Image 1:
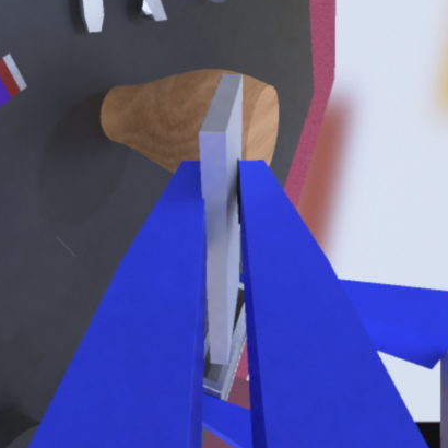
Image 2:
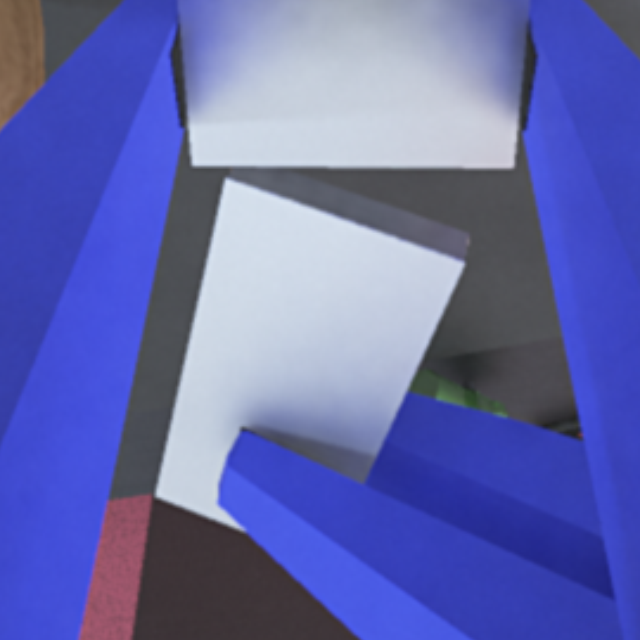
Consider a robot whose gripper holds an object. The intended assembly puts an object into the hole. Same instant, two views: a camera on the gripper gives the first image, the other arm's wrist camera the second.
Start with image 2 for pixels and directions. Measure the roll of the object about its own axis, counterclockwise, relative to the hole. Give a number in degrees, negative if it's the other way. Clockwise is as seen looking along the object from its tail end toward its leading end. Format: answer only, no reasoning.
+11.8
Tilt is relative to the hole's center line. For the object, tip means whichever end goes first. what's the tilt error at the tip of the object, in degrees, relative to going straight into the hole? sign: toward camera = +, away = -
+7.4°
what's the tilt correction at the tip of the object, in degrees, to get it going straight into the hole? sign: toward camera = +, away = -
-7.4°
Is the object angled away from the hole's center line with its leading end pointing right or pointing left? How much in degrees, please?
Right, 13.4°
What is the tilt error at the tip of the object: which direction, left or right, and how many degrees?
Right, 13.4°
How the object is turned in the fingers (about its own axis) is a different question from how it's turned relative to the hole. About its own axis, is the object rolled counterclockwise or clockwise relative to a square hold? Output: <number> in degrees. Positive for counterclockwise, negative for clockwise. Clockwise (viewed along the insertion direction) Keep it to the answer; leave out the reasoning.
-8.4
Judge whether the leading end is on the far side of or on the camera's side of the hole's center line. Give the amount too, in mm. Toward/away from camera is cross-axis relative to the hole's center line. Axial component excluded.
0.0 mm
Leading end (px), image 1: [226, 318]
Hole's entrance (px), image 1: [224, 330]
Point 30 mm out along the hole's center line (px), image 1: [227, 301]
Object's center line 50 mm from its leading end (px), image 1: [225, 226]
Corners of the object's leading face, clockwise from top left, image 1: [224, 280], [239, 281], [228, 365], [210, 363]
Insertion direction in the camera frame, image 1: [-0.02, 0.66, 0.75]
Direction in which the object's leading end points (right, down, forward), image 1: [0.01, 0.83, 0.55]
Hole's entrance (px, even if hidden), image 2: [352, 141]
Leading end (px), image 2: [348, 205]
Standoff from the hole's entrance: 12.0 mm
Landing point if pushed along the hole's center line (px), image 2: [348, 142]
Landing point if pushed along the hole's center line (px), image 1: [225, 329]
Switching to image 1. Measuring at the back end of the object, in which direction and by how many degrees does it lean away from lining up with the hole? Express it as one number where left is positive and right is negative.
+3.7°
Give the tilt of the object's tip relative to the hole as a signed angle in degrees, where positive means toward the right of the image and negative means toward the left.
+3.7°
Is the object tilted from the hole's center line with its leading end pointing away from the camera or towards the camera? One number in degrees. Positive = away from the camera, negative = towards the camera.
-14.9
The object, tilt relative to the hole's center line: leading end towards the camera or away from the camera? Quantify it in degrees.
Towards, 14.9°
